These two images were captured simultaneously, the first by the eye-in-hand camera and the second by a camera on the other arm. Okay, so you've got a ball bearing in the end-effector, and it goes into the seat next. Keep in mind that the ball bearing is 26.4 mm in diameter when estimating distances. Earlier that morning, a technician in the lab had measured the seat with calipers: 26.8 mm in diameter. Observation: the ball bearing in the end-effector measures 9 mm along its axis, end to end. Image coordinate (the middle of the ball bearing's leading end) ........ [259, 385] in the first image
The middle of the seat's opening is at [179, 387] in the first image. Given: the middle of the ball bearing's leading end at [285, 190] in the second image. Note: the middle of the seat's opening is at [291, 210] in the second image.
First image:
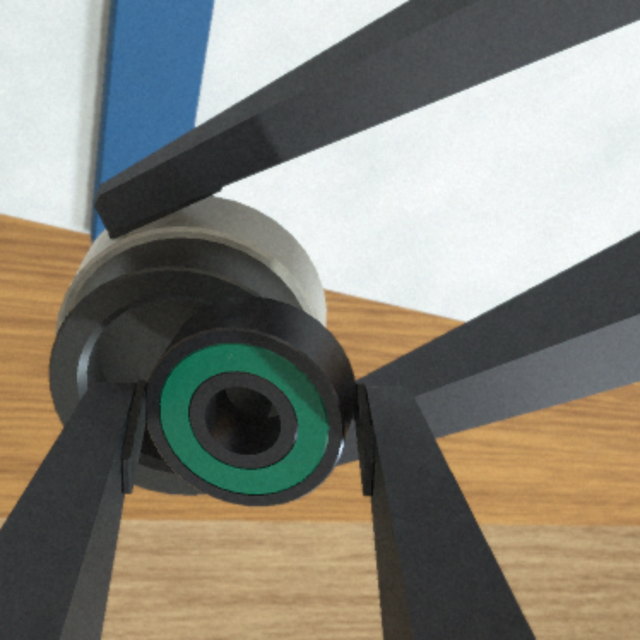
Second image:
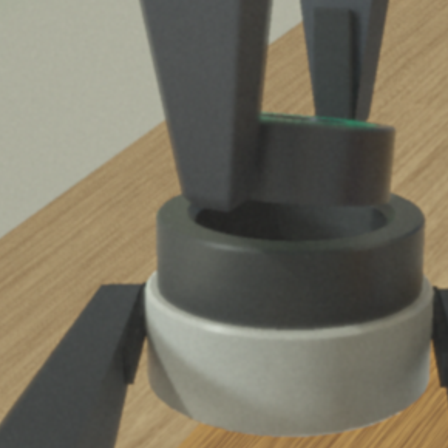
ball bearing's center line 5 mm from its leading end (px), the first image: [250, 404]
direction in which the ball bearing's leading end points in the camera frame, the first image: [0.18, -0.39, 0.90]
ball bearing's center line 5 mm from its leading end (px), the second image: [288, 151]
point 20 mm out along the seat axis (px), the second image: [293, 67]
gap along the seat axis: 6 mm
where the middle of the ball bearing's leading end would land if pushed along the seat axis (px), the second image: [284, 236]
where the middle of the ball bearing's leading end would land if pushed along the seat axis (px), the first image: [263, 362]

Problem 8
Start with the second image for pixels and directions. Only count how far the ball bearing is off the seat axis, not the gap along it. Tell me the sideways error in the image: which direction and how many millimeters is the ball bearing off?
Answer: Left, 1 mm

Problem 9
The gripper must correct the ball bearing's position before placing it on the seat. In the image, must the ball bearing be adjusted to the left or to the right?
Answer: To the right

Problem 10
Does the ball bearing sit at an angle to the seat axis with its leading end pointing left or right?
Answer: left

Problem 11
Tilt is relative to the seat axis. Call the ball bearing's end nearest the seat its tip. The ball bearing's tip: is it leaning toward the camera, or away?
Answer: toward

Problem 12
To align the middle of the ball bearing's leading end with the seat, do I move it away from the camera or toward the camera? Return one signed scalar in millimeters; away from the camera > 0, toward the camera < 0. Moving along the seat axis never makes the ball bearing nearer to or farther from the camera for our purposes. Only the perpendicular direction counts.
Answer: +13

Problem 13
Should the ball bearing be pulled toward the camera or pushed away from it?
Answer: pushed

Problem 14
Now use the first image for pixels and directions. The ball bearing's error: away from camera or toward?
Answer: Toward the camera.

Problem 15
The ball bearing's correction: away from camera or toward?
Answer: Away from the camera.
